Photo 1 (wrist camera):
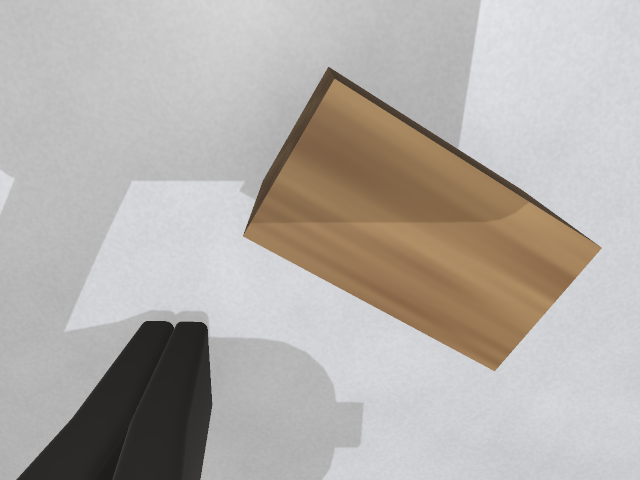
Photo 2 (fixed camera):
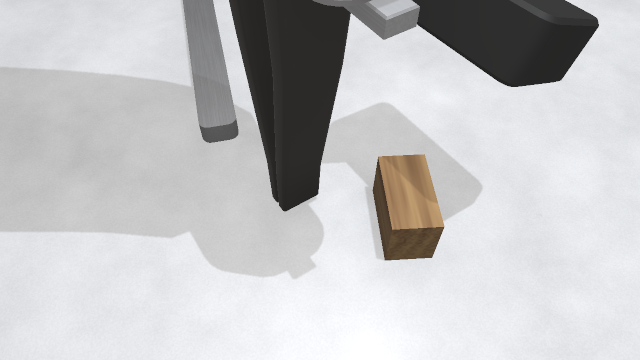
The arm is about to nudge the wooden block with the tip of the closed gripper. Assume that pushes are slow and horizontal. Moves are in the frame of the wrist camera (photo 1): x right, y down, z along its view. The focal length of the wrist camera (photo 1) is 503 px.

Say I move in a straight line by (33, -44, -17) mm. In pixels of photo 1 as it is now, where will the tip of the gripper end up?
(363, 107)

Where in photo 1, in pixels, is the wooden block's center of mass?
(406, 209)

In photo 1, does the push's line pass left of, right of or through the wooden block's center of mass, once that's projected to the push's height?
Left of it

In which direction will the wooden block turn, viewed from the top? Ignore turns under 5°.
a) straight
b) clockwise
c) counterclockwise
b
